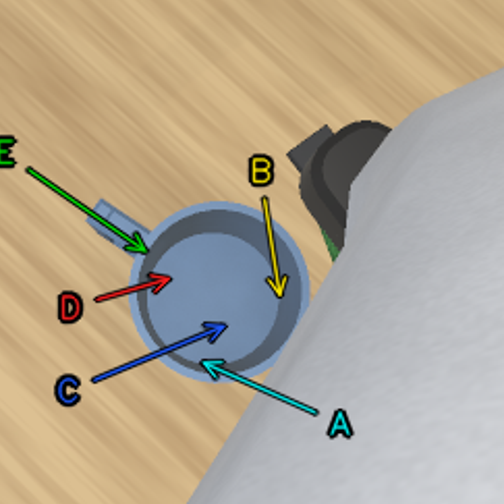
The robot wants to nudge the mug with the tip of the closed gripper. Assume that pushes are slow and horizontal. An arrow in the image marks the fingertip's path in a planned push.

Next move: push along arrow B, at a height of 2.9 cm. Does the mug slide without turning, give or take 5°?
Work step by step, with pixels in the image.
The push goes from (264, 198) to (279, 294).
In the image, it goes mostly down.
The center of mass is at (204, 288).
The push's line passes right of the center of mass.
Pushing down, right of the center of mass, turns it clockwise.
Answer: No.
